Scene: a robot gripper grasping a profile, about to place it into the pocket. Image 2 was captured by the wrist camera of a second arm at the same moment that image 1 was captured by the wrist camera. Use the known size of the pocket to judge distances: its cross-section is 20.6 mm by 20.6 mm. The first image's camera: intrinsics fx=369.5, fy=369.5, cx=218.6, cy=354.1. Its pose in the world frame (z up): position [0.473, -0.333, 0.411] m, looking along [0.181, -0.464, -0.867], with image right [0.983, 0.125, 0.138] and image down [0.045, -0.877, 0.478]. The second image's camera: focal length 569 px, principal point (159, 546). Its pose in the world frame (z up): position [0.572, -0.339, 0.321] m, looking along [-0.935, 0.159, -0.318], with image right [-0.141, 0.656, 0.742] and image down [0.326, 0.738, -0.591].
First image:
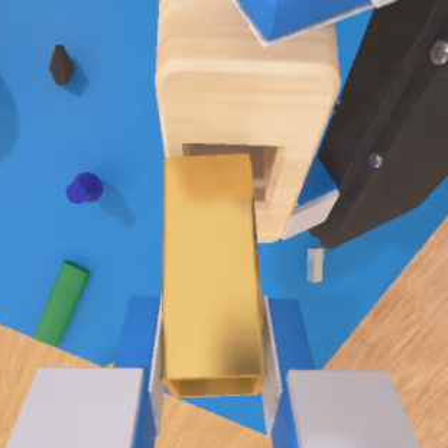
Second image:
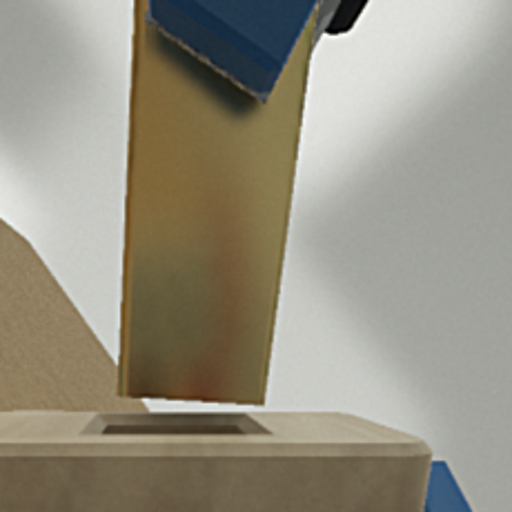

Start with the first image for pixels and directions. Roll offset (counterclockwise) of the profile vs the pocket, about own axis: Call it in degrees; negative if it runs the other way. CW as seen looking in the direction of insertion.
+3
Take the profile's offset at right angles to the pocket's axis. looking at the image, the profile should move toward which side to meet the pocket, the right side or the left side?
the right side
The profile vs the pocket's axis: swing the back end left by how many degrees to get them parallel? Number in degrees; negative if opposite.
+2
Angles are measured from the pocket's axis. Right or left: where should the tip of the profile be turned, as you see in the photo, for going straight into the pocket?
right
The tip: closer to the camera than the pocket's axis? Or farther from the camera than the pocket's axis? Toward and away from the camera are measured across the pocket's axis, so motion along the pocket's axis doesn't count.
closer
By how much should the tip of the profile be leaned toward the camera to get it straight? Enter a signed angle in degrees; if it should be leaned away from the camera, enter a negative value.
4°
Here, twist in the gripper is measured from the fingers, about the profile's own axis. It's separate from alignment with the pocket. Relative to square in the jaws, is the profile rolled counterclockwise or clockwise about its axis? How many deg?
counterclockwise, 3°
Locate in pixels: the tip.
(209, 187)
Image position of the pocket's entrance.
(231, 180)
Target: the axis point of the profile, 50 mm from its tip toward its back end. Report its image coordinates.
(215, 383)
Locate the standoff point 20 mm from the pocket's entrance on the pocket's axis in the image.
(231, 251)
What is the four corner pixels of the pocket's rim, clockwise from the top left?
(189, 148), (278, 151), (264, 206), (192, 204)
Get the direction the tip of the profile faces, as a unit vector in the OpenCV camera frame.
[-0.03, -0.96, 0.29]
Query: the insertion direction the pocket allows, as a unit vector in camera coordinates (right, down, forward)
[0.00, -0.97, 0.23]
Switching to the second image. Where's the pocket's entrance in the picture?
(173, 422)
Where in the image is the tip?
(184, 393)
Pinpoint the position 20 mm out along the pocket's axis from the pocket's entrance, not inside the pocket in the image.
(175, 265)
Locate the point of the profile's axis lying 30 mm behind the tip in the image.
(204, 154)
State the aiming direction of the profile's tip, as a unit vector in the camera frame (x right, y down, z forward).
[-0.07, 0.93, 0.36]
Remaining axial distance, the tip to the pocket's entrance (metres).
0.0036 m
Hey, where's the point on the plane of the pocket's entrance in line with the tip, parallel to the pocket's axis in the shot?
(184, 418)
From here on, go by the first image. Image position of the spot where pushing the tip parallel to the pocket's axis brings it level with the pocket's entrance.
(209, 175)
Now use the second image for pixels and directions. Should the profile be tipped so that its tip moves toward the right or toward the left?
Its tip should move toward the right.
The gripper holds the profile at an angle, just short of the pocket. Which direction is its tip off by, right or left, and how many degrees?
Left, 4 degrees
